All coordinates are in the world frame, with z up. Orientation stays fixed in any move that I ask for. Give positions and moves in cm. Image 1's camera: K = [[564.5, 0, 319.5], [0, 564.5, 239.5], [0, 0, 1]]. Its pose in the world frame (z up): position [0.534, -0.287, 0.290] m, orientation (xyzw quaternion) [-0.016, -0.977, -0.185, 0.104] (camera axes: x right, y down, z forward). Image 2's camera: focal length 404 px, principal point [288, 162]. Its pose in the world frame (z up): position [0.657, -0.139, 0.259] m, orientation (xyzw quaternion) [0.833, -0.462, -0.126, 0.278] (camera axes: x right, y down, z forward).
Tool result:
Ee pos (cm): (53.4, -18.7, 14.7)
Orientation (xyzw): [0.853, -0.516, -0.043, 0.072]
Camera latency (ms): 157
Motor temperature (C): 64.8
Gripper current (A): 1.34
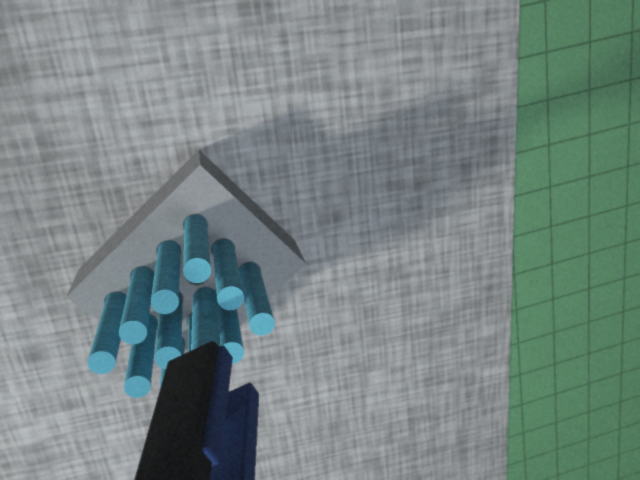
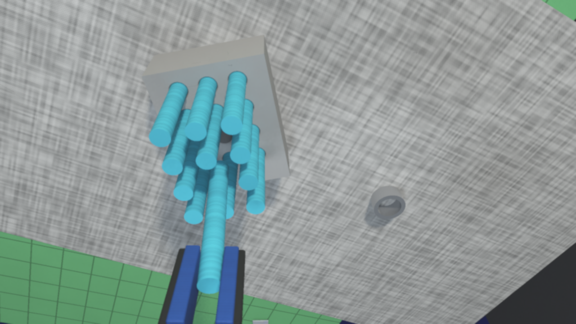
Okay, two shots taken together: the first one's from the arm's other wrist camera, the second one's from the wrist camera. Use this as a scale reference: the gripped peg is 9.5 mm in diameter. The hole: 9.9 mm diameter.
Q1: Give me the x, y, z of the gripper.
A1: (53.4, -18.7, 14.7)
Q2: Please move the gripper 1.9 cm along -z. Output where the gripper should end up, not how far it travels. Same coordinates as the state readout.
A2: (53.4, -18.7, 12.8)
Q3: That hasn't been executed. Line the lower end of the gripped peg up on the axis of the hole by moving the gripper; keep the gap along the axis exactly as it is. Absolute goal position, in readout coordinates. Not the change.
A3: (53.7, -18.5, 14.7)
